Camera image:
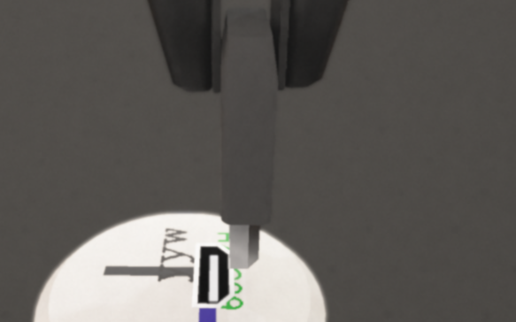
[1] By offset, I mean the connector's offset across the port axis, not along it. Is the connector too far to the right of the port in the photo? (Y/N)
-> Y
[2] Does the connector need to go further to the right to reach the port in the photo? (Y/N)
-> N
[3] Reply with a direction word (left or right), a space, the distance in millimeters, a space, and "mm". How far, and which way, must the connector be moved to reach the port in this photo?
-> left 4.7 mm
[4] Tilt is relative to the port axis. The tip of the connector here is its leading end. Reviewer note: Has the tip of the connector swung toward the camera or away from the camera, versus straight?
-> The tip has swung 4.5° away from the camera.
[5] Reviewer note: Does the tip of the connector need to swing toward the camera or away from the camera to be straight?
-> The tip needs to swing 4.5° toward the camera.
